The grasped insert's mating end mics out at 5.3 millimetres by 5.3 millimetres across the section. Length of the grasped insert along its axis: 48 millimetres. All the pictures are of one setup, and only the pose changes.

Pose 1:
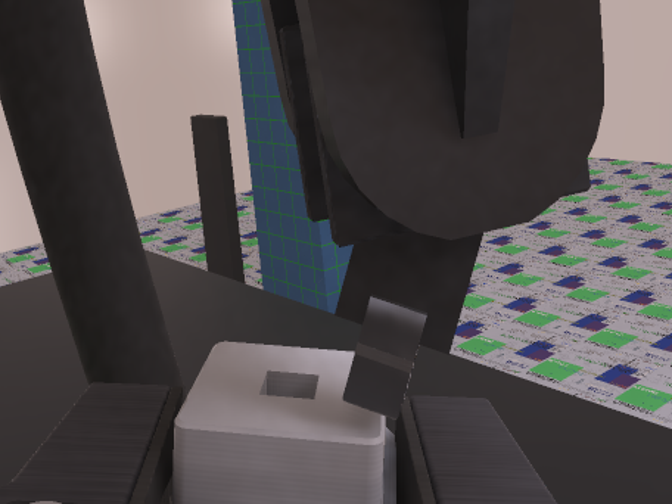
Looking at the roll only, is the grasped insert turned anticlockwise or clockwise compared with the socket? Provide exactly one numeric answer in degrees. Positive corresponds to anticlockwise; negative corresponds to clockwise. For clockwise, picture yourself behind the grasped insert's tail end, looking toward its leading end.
-8
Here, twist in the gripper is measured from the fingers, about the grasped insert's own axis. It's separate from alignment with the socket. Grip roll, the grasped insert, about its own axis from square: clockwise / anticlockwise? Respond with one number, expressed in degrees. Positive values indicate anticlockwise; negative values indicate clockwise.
-27
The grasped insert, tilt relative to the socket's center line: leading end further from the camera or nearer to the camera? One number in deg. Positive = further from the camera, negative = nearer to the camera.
-1
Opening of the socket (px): (290, 384)
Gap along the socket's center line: 2 mm

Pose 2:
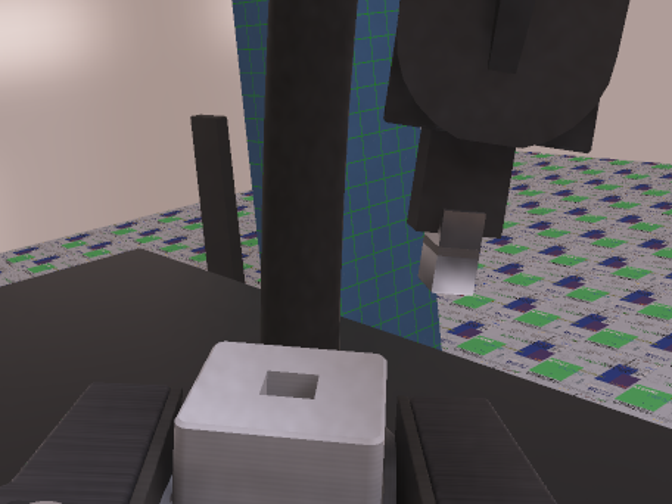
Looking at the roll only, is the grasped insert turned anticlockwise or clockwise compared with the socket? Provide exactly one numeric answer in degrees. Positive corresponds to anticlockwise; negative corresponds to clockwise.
+17
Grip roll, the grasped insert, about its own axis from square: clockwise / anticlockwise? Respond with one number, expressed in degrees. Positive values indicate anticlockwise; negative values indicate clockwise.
+17
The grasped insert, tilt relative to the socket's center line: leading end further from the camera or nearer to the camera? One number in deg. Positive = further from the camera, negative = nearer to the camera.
-1
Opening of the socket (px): (290, 384)
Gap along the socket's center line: 5 mm

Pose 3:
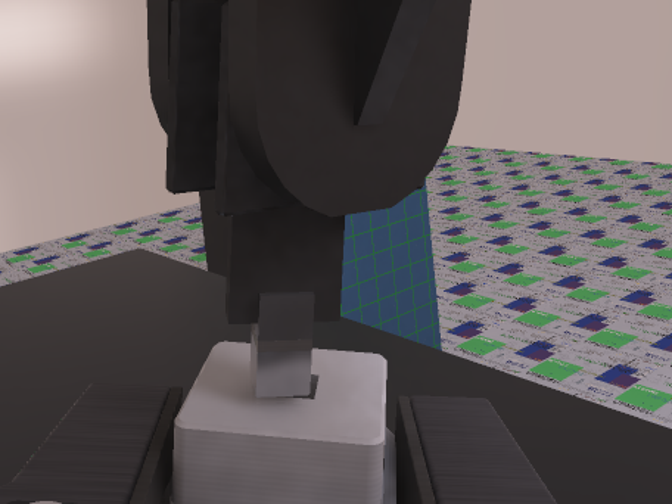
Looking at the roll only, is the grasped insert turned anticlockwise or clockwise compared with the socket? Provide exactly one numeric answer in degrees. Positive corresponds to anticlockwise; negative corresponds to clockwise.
+16
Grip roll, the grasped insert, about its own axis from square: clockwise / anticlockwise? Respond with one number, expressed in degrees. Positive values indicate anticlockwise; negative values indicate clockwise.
-26
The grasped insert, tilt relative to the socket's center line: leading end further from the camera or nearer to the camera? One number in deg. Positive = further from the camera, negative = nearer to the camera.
0
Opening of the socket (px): (290, 384)
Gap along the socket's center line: 1 mm

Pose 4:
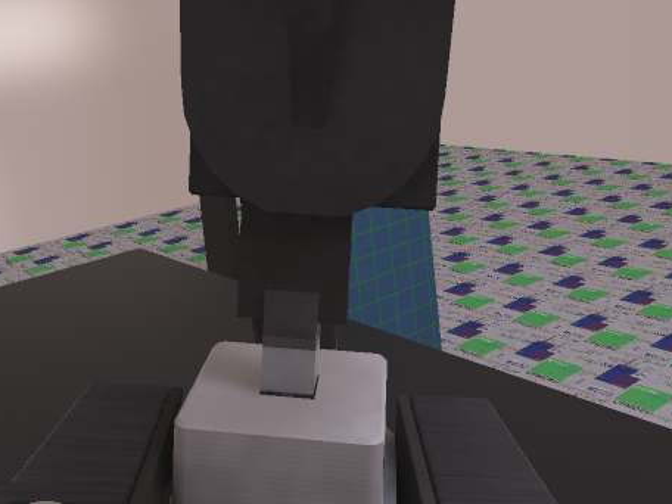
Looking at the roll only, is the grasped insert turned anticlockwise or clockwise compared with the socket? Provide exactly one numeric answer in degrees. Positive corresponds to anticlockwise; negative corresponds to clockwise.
0
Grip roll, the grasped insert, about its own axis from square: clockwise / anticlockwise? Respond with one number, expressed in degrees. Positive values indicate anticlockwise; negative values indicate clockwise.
0
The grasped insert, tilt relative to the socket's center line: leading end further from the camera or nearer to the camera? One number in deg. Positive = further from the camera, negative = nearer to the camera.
0
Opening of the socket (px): (290, 384)
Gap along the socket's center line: 0 mm

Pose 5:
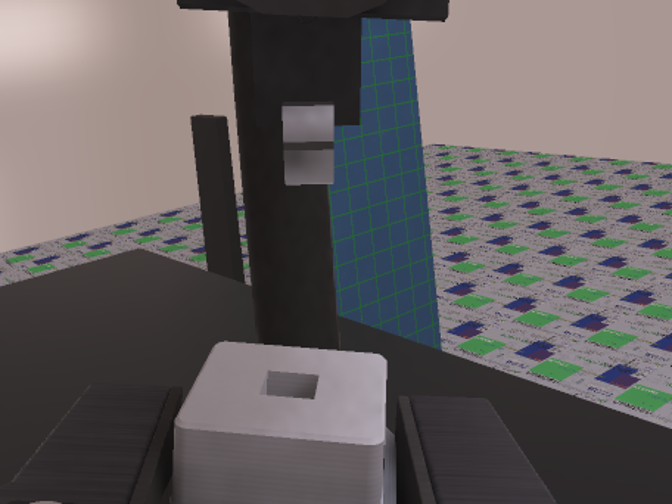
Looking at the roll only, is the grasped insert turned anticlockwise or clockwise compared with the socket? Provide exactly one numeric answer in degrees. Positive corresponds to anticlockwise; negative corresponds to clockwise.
+6
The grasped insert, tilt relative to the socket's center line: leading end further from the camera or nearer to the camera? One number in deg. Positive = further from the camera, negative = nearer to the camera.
+24
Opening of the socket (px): (290, 384)
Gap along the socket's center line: 20 mm

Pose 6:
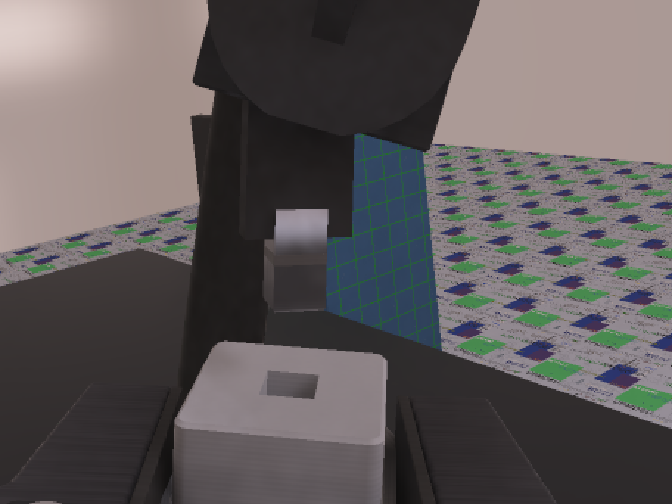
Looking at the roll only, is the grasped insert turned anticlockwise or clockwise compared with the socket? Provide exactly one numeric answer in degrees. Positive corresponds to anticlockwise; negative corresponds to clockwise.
+20
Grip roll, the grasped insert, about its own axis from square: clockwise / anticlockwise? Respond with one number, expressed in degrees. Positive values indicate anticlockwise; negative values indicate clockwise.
+20
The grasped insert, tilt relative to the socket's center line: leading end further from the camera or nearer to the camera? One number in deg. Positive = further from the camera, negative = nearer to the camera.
-5
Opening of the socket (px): (290, 384)
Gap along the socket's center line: 8 mm

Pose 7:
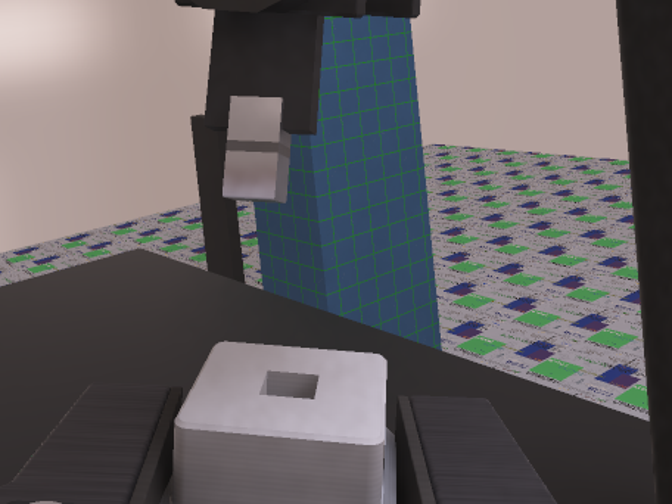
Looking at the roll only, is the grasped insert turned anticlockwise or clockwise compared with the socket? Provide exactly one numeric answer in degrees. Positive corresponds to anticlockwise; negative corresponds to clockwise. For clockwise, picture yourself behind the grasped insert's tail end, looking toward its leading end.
-6
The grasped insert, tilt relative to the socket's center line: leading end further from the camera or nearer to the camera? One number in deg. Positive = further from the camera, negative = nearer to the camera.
-17
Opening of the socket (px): (290, 384)
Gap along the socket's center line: 19 mm

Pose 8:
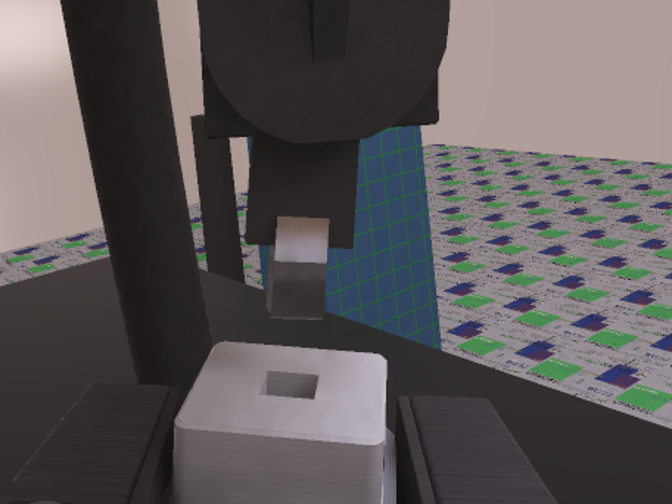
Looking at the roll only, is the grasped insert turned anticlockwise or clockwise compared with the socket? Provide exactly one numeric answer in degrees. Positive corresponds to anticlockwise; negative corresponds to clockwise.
+13
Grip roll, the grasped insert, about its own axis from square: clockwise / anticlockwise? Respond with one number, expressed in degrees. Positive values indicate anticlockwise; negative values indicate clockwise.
0
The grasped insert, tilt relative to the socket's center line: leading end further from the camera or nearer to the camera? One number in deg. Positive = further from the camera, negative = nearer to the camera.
-10
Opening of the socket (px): (290, 384)
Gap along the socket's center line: 7 mm
